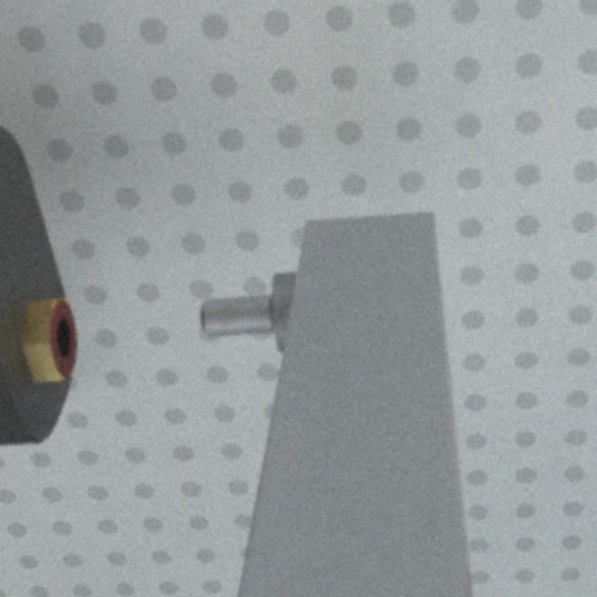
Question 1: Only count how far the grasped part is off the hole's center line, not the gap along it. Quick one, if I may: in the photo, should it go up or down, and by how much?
Down, 1.6 mm
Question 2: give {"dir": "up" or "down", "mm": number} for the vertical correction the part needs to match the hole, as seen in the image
{"dir": "down", "mm": 1.6}
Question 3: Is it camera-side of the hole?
No.
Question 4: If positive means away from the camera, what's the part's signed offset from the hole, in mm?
+2.3 mm
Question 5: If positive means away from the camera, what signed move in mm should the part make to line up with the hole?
-2.3 mm
